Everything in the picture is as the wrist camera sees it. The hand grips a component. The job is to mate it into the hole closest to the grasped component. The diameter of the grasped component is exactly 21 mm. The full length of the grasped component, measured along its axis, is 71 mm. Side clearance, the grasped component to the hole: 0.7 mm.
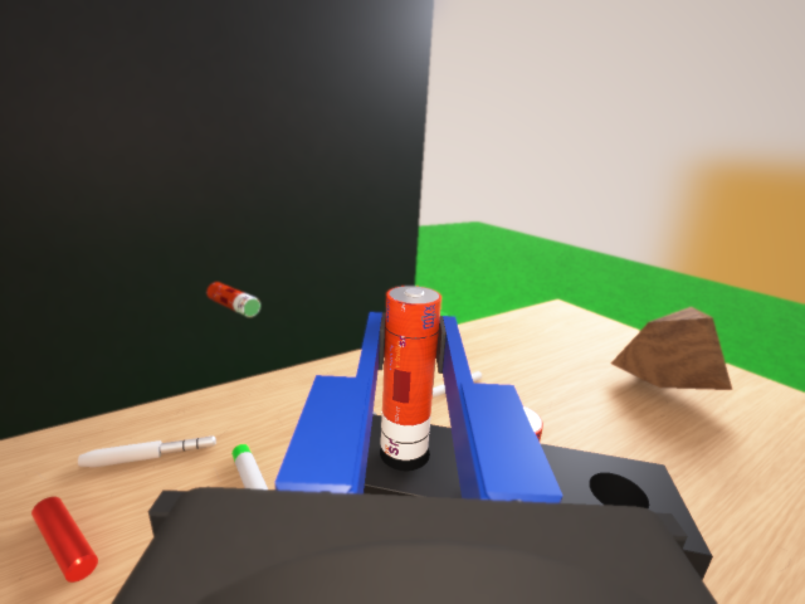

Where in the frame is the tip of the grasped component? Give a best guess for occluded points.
(404, 443)

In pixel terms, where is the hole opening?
(404, 452)

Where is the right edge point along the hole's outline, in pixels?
(429, 454)

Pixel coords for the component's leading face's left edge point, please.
(380, 441)

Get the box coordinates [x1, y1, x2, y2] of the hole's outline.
[379, 436, 429, 470]

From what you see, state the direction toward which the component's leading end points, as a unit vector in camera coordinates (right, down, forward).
[-0.05, 0.93, 0.36]

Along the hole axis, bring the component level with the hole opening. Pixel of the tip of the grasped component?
(403, 452)

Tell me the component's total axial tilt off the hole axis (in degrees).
0
